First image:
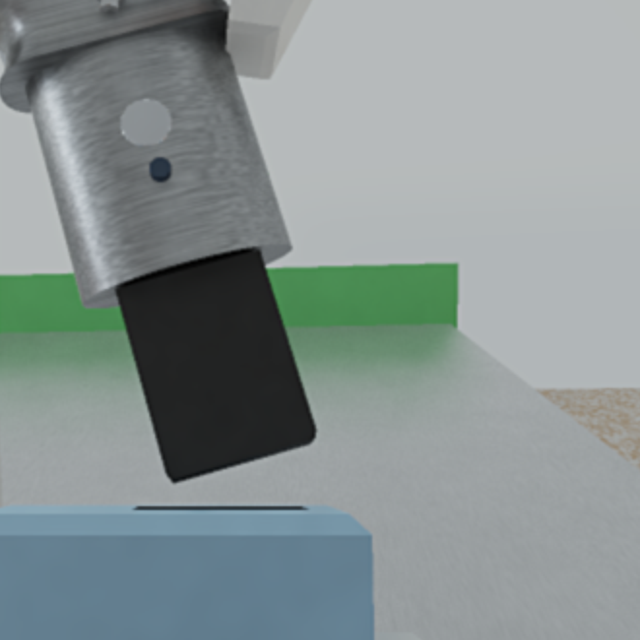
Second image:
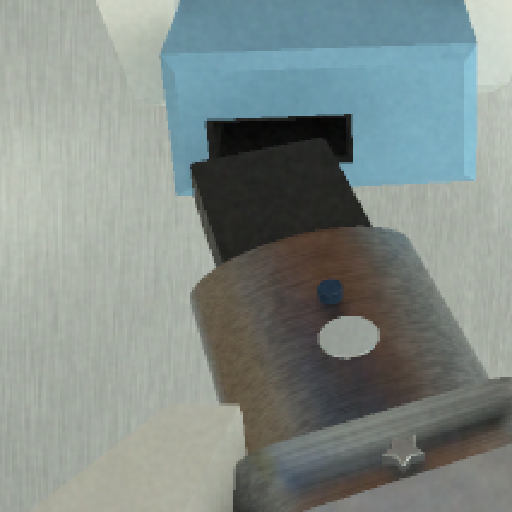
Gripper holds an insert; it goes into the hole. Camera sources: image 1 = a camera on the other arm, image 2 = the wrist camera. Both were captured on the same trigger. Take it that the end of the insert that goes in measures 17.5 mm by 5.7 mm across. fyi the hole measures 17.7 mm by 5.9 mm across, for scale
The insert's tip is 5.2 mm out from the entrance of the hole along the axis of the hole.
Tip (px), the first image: [243, 461]
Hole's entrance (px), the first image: [220, 508]
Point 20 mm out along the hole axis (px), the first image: [220, 331]
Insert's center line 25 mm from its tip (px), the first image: [183, 260]
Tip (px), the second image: [259, 167]
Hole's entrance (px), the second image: [280, 141]
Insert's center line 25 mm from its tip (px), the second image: [310, 284]
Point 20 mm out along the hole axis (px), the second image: [273, 217]
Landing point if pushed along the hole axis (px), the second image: [261, 149]
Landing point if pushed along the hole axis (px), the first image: [243, 507]

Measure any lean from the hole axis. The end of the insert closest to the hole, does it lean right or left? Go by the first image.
It leans right.

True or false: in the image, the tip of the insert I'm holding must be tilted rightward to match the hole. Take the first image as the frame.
False

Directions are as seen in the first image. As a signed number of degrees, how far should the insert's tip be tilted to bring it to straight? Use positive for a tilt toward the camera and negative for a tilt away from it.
-6°

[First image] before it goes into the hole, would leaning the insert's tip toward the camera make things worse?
yes

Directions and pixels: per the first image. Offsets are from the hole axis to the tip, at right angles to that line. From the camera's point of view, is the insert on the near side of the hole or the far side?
The far side.

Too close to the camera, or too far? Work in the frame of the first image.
Too far.

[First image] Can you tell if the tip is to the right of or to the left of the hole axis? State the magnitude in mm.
3 mm right

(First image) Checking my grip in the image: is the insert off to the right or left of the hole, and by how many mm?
Right, 3 mm

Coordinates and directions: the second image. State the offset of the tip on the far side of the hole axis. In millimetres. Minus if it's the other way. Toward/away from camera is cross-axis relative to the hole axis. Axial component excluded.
1

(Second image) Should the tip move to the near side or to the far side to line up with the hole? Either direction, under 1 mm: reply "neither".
Near side
